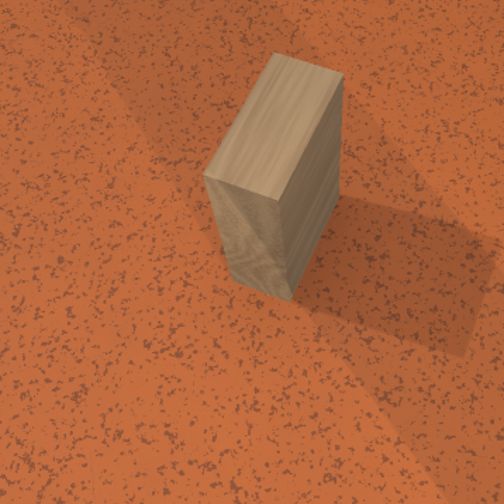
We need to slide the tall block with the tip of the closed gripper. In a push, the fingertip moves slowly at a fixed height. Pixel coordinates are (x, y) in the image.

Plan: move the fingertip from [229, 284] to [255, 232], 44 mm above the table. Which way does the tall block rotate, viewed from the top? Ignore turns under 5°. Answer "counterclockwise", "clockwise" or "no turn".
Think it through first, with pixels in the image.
In the image, it goes mostly up.
The center of mass is at [282, 188]. Projected to the push's height, it's at [282, 183].
The push's line passes through the center of mass.
Pushing up, through the center of mass, slides it with almost no turn.
Answer: no turn
